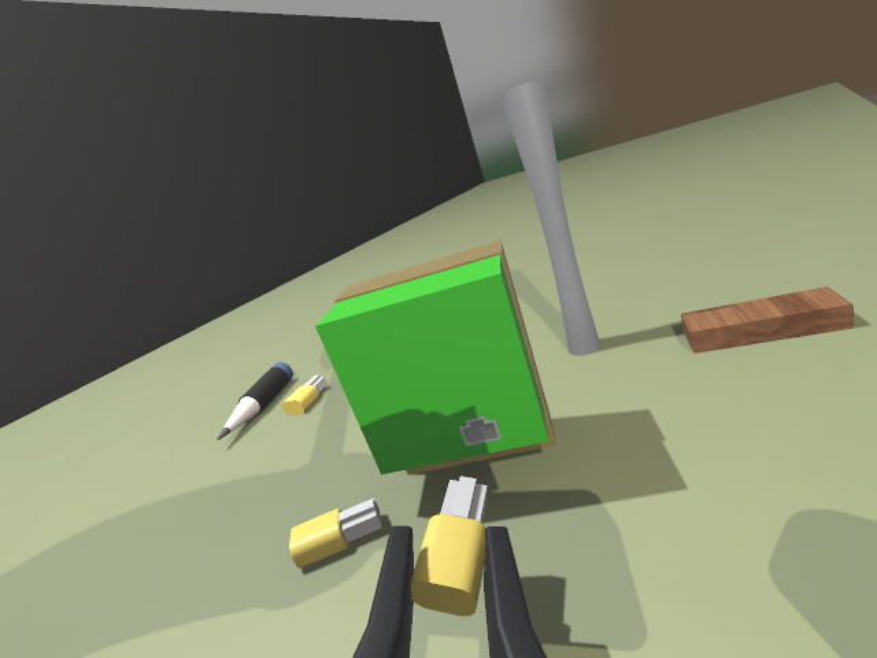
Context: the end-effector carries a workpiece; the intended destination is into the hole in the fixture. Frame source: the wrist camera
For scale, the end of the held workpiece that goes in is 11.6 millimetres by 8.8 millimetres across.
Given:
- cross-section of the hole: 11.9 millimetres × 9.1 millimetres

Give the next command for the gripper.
Tilt the workpiece's tail end 7° to the right and 7° nearer to the camera, pivoting on its leading end. Roll it 18° anticlockwise, as seen from its tail end. Move the workpiece 2.8 mm to the right and 2.2 mm further from the camera. Then guide it straight in.
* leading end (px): [468, 489]
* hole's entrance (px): [480, 433]
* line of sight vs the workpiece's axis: 48°
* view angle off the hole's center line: 35°
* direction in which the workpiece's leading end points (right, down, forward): [0.24, -0.47, 0.85]
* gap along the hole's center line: 33.9 mm
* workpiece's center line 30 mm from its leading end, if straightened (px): [462, 571]
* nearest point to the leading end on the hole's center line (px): [477, 495]
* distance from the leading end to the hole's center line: 3.6 mm
